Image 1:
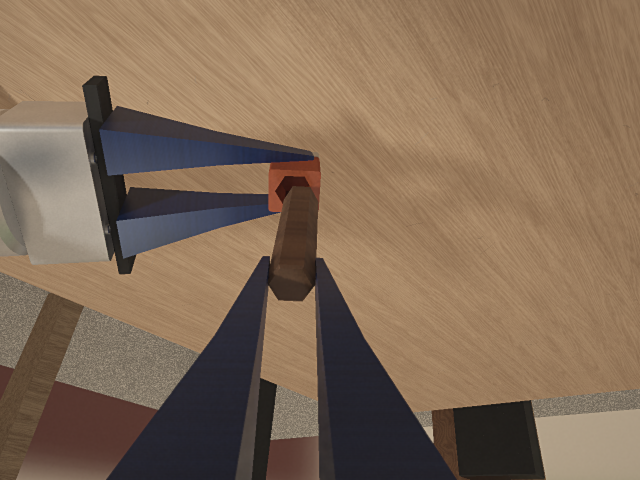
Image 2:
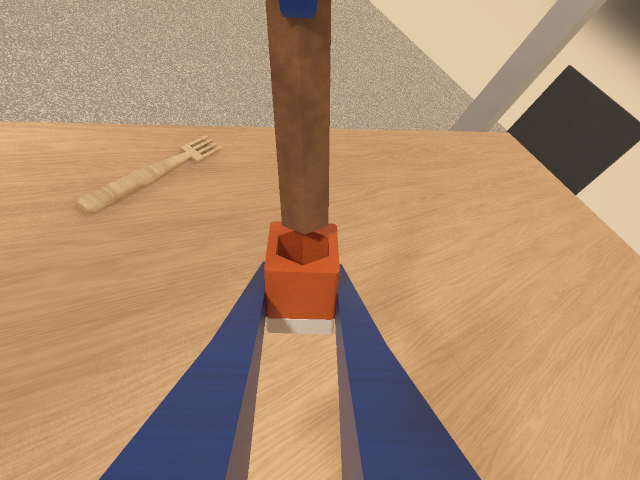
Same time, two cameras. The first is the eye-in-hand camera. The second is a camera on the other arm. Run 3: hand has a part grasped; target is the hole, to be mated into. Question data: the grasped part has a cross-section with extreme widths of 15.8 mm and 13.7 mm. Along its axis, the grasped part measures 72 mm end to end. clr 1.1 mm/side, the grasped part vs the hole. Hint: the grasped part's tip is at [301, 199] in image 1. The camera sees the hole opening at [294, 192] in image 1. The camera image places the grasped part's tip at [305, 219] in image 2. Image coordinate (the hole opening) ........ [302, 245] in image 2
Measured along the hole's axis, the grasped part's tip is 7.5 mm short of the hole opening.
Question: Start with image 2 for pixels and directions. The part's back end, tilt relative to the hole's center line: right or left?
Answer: Left
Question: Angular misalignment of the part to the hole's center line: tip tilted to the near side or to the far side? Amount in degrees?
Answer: Far side, 2.7°
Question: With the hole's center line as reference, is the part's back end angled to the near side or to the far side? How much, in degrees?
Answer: Near side, 2.7°
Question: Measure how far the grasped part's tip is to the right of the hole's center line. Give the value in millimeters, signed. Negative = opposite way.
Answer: 0.5
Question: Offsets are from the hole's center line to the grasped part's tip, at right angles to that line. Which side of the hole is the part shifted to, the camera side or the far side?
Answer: The far side, 3.3 mm.
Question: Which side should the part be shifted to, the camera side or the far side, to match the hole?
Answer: The camera side, 3.3 mm.
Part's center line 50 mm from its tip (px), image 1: [294, 251]
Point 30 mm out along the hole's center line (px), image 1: [293, 221]
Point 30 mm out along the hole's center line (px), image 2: [305, 158]
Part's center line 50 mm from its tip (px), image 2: [300, 49]
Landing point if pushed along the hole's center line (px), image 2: [304, 239]
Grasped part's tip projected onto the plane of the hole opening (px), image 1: [301, 193]
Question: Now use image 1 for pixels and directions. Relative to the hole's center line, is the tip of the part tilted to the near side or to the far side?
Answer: Far side
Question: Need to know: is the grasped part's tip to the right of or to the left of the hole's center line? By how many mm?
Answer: Right, 3.3 mm
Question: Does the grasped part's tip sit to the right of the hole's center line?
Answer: Yes
